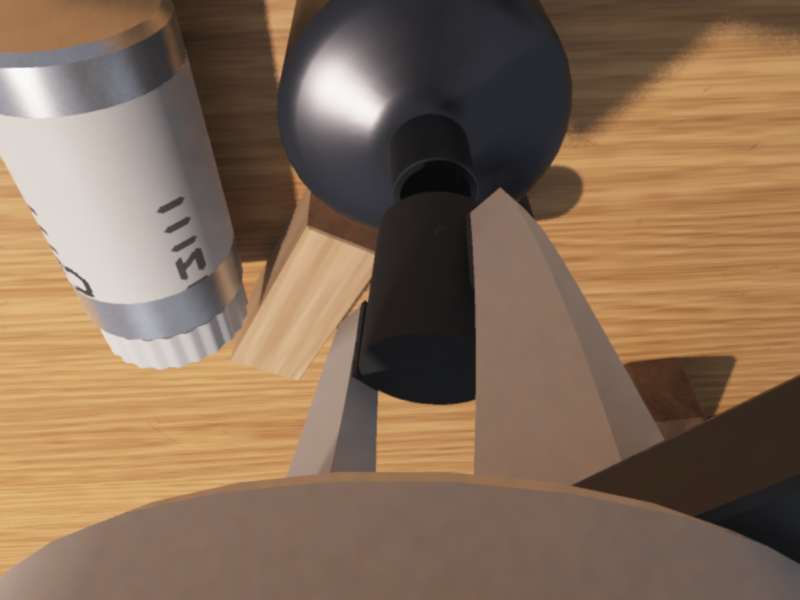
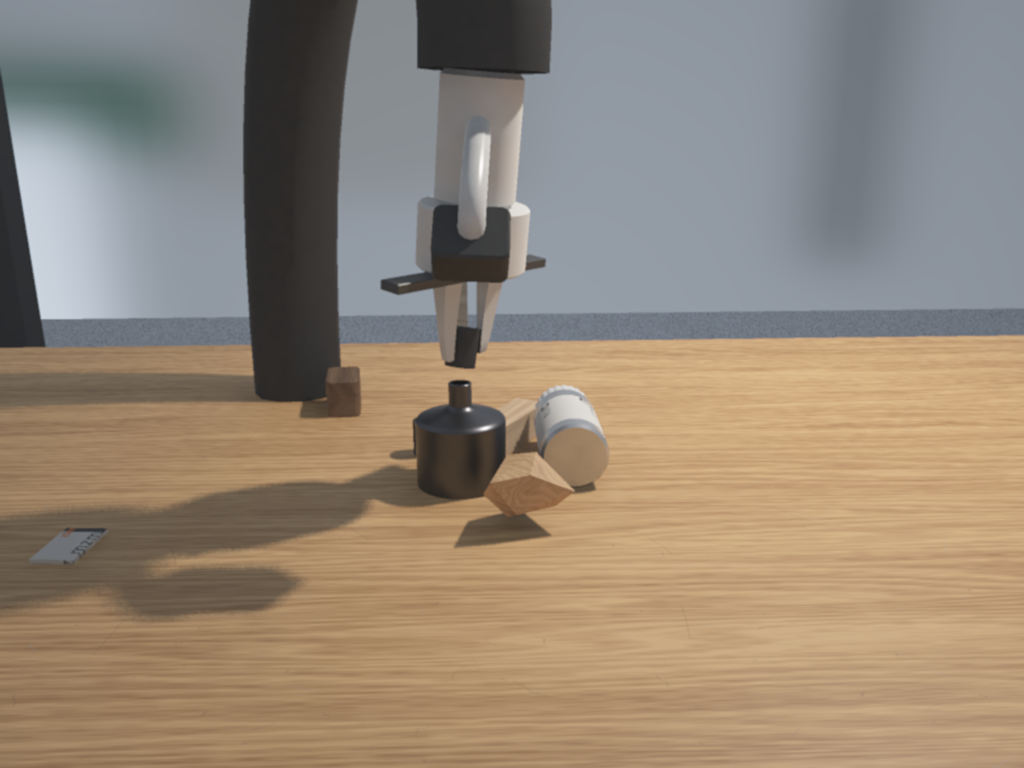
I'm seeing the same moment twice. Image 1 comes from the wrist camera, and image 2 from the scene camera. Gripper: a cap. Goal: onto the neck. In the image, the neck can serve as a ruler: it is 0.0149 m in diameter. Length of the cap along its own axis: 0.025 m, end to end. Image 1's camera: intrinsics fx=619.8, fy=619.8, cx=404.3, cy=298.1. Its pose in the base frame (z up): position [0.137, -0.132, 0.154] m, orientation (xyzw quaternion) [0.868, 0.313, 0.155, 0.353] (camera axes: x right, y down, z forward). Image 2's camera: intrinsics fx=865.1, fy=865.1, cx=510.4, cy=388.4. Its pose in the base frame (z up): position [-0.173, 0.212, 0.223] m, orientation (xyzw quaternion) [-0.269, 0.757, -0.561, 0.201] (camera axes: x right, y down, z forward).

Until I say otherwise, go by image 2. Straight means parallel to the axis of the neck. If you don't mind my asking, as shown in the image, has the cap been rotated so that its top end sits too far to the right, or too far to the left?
Its top end sits 8° too far to the right.
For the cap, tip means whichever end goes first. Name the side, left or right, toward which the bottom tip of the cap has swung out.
left
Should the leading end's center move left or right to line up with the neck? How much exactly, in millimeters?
0.1 mm left
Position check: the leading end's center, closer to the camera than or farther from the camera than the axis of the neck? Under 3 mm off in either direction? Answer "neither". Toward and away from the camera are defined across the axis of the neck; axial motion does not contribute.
neither
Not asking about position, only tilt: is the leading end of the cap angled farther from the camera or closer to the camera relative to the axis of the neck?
closer
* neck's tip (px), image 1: [435, 196]
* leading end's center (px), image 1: [440, 235]
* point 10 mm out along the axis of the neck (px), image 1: [440, 233]
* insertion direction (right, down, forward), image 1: [-0.05, -0.71, 0.70]
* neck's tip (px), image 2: [459, 382]
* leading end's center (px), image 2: [459, 366]
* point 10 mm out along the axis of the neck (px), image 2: [459, 367]
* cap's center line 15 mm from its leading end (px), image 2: [462, 342]
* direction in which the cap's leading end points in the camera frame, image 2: [-0.12, 0.98, 0.13]
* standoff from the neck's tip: 10.5 mm
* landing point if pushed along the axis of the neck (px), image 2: [460, 382]
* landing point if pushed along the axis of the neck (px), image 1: [434, 195]
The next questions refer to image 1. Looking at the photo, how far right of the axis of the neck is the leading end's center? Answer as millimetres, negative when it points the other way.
-0.1
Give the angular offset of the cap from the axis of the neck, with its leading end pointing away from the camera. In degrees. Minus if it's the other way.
-8
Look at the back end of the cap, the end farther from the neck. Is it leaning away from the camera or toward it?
Away
